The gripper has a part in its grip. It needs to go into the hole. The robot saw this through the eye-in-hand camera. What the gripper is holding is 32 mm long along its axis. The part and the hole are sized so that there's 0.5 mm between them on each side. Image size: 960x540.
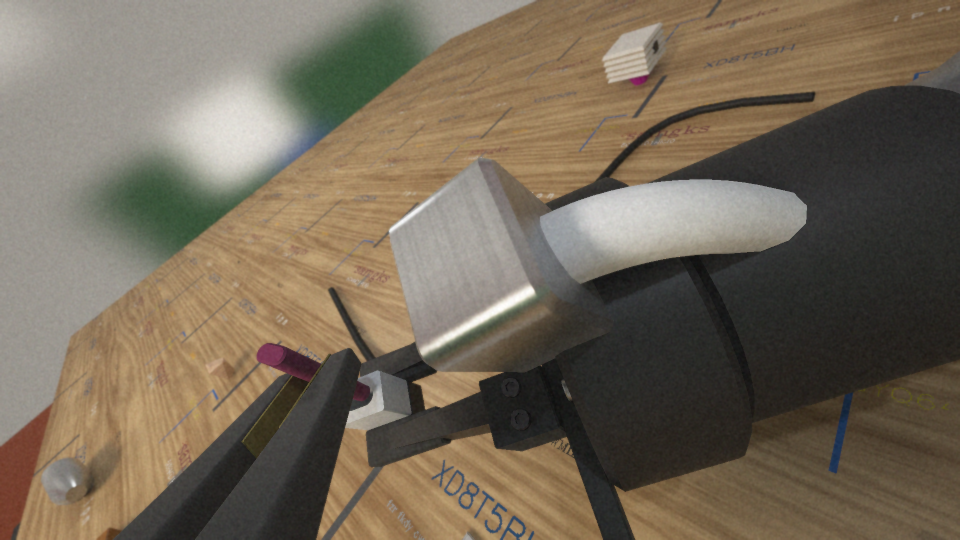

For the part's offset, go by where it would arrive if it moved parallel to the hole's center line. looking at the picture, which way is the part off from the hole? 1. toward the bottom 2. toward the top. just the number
2
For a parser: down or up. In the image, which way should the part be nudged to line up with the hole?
down
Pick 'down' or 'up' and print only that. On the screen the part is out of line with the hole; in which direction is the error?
up
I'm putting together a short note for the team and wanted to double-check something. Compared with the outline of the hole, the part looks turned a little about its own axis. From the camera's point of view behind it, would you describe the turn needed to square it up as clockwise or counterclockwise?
Counterclockwise
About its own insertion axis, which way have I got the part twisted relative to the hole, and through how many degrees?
Clockwise, through 30 degrees.
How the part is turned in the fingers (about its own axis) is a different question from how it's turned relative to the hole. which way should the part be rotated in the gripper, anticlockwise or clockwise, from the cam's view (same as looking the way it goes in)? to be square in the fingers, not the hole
anticlockwise
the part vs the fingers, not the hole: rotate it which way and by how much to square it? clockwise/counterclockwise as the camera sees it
counterclockwise, 30°
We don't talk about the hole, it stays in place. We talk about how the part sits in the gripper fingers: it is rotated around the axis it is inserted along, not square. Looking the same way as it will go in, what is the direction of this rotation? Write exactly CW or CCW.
CW
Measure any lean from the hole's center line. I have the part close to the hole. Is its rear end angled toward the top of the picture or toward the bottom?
Top
